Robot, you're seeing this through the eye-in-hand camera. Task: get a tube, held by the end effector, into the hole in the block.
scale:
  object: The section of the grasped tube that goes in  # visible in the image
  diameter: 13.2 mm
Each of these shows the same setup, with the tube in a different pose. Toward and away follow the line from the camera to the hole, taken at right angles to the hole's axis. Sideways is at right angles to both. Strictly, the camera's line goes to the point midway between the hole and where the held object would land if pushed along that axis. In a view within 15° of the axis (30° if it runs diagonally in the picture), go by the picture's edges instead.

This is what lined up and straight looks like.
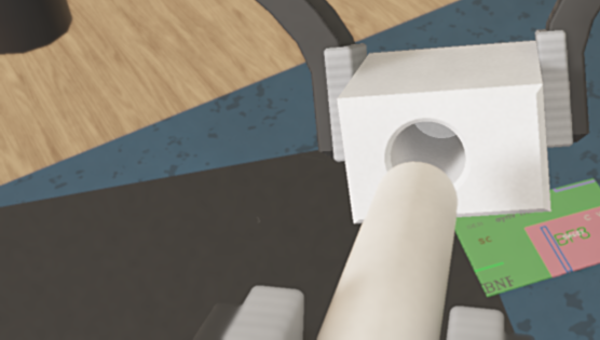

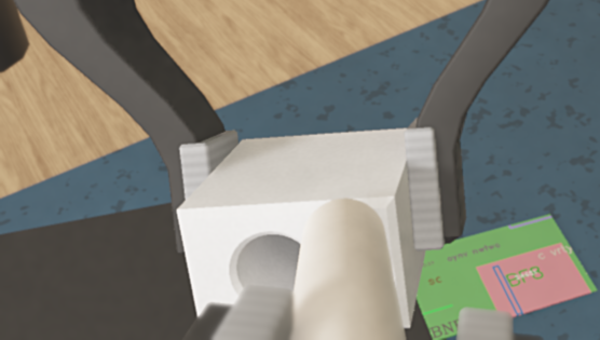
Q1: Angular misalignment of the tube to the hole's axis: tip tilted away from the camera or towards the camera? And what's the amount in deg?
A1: Away, 13.1 degrees

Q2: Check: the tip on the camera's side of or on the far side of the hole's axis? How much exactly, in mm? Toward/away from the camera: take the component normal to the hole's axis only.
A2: Camera's side, 13.4 mm
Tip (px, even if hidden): [344, 236]
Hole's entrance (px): [274, 274]
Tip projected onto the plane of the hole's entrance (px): [347, 228]

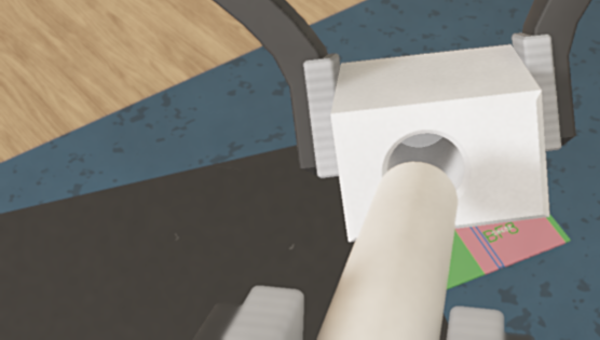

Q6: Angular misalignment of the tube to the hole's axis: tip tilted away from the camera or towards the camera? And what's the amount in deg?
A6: Away, 1.1 degrees

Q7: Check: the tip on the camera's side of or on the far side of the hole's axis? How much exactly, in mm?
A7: Camera's side, 1.1 mm
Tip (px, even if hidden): [417, 198]
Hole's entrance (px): [426, 171]
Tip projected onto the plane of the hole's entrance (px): [414, 167]

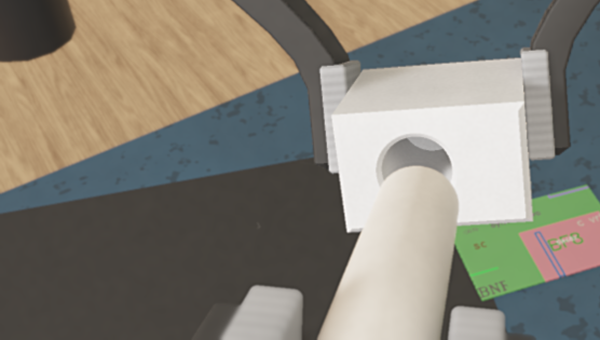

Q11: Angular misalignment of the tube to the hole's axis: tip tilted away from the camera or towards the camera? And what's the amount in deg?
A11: Away, 0.7 degrees

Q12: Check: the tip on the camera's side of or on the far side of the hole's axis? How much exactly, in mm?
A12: Camera's side, 5.5 mm
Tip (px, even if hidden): [418, 202]
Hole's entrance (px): [416, 172]
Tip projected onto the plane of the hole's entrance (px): [432, 148]

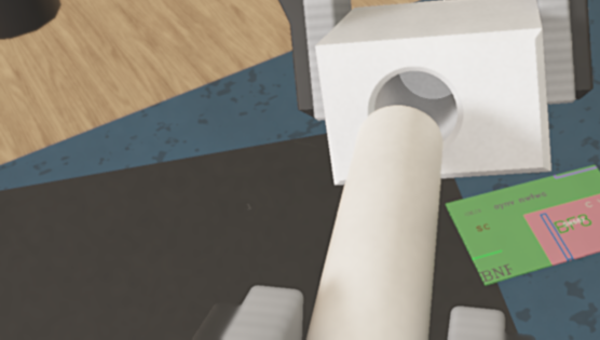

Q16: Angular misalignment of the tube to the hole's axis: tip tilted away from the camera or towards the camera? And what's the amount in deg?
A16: Towards, 12.6 degrees

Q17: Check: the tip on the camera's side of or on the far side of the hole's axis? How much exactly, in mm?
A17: Far side, 2.1 mm
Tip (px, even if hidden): [400, 139]
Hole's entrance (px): [415, 112]
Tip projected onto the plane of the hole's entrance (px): [407, 122]

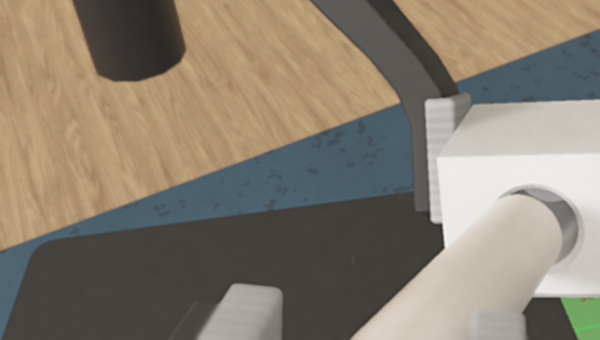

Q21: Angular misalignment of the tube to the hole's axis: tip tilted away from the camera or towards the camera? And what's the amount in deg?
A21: Away, 1.2 degrees
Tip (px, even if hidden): [522, 233]
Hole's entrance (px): [534, 230]
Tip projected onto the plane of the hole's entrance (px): [523, 228]

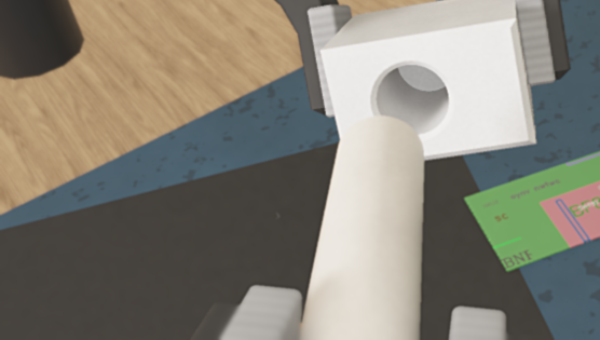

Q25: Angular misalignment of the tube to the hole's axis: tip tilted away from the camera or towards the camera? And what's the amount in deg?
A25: Towards, 8.7 degrees

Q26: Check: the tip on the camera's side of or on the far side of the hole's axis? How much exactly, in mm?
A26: Far side, 0.7 mm
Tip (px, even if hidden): [381, 149]
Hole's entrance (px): [412, 101]
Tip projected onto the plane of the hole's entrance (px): [402, 101]

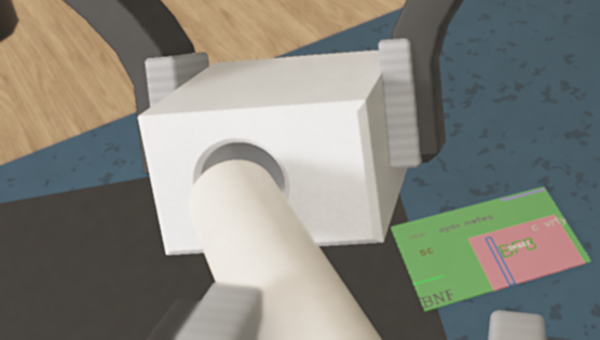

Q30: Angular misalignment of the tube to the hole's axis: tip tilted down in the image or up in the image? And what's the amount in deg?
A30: Up, 1.8 degrees

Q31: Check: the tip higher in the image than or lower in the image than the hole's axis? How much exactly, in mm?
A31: Lower, 0.1 mm
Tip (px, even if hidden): [232, 198]
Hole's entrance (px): [241, 184]
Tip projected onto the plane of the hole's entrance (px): [242, 184]
